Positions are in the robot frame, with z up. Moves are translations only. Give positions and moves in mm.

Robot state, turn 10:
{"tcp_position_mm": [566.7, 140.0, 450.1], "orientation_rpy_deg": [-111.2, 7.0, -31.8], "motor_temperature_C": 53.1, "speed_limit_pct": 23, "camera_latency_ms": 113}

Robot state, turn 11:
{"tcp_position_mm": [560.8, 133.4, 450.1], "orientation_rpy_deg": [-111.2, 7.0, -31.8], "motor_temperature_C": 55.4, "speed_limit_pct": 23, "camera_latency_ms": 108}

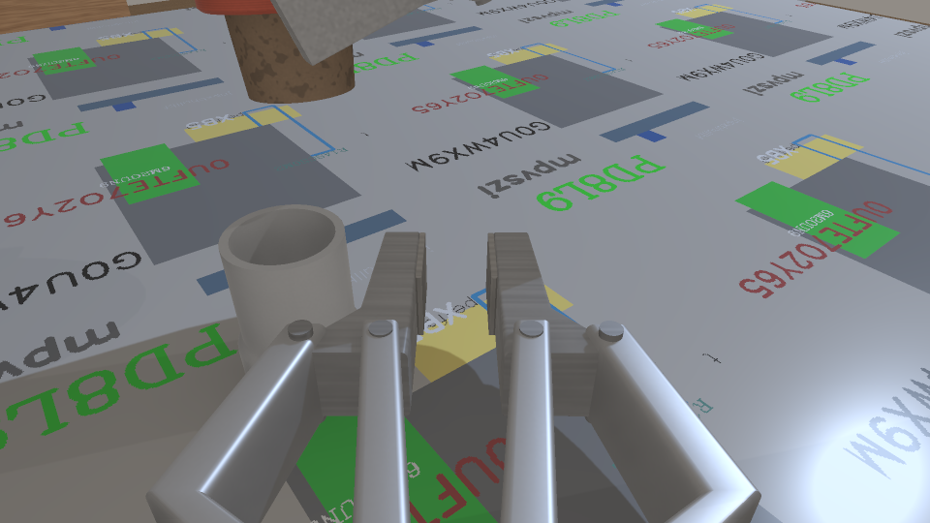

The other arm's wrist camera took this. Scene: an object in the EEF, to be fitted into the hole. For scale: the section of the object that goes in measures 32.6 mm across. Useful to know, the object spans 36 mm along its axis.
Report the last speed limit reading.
23%
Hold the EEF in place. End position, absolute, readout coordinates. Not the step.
[560.8, 133.4, 450.1]
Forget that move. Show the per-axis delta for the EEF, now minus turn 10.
[-5.9, -6.6, 0.0]
